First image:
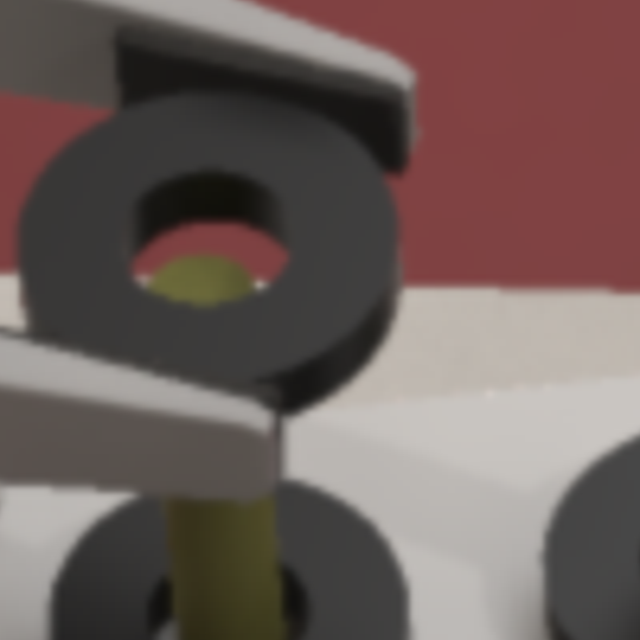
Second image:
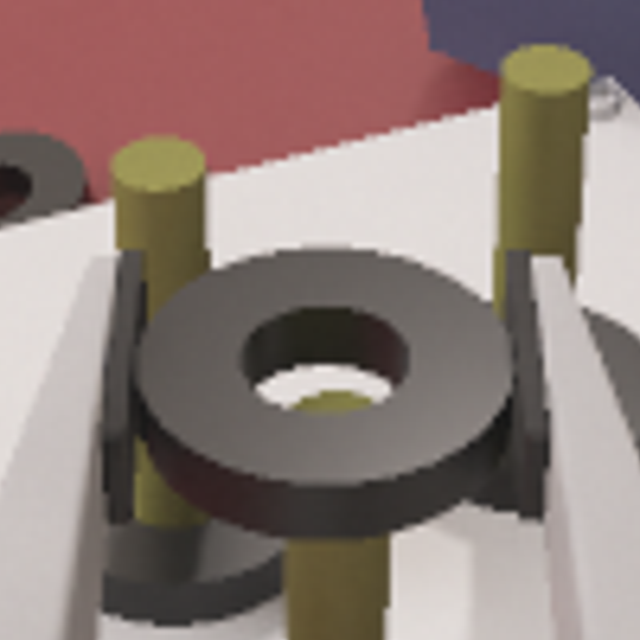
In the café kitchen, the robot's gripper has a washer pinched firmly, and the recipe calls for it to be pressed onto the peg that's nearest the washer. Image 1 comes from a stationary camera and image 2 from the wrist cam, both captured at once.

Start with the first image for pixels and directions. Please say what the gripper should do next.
It's lined up and straight, so push it straight on.
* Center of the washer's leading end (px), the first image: [211, 288]
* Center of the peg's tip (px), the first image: [200, 297]
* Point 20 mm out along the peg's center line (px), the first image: [184, 112]
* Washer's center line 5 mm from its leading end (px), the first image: [207, 243]
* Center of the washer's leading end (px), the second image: [325, 418]
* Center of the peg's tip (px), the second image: [336, 425]
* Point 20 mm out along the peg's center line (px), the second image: [336, 205]
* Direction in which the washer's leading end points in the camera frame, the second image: [0.00, 0.84, 0.54]
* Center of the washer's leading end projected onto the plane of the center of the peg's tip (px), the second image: [325, 420]
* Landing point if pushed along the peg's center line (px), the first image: [211, 290]
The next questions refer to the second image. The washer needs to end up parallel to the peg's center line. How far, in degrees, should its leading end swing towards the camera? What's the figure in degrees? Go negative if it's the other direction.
-0.1
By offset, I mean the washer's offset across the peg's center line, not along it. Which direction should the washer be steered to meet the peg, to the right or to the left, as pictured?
It should be steered to the right.
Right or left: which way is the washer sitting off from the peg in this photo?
left
